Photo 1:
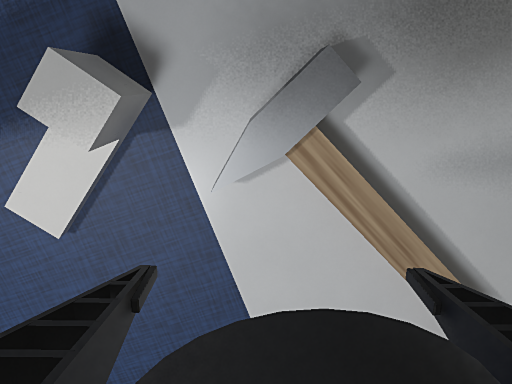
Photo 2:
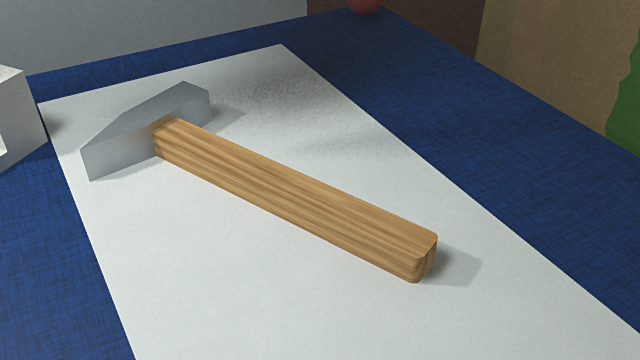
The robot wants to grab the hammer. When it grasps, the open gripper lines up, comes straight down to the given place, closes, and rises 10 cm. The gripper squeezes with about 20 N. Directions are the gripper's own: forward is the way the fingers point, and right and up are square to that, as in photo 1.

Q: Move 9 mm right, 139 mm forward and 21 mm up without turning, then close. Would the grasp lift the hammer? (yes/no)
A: no
